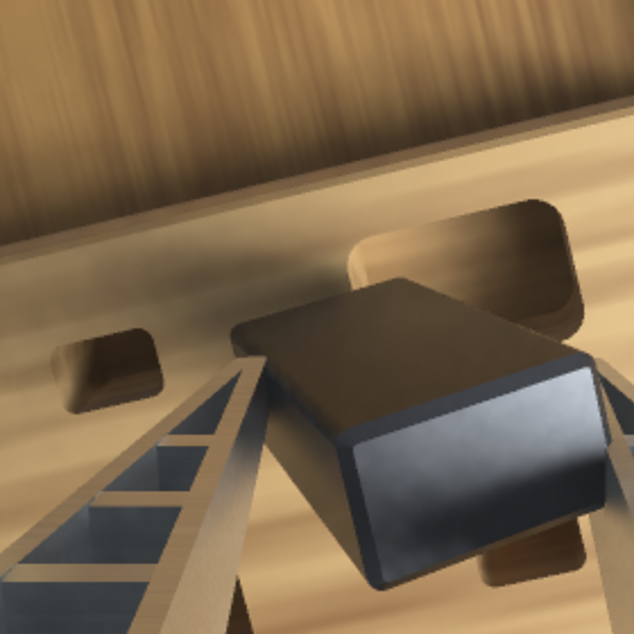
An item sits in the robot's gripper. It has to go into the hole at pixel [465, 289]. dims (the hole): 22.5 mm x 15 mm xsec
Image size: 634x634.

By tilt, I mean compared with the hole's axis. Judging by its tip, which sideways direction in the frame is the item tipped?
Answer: Left
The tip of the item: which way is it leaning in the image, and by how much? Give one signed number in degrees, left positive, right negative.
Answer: 21.7°
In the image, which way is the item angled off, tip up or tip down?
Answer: Tip down
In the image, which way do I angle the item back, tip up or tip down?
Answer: Tip up
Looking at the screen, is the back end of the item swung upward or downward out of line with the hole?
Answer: upward
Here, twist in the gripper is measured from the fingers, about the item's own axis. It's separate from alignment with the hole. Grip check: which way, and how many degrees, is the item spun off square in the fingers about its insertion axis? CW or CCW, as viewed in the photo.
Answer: CCW 13.2°
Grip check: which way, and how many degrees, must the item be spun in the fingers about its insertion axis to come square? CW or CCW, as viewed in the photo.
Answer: CW 13.2°
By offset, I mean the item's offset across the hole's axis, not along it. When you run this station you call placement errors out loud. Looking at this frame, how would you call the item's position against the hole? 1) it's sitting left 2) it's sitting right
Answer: 1
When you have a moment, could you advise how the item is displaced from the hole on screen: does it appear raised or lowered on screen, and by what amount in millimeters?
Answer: Lowered, 5 mm
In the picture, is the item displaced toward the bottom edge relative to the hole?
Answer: Yes
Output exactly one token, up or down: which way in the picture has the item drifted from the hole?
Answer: down
